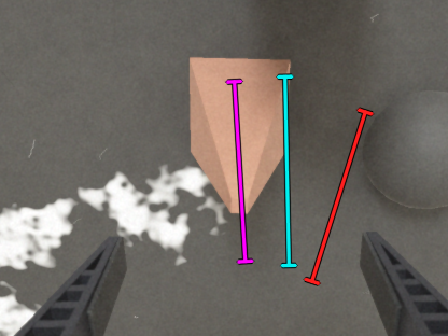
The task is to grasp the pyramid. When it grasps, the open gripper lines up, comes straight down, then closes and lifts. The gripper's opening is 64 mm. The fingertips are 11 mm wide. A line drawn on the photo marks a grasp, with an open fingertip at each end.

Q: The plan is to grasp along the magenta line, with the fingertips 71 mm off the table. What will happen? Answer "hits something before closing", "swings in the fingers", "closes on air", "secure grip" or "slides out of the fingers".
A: secure grip
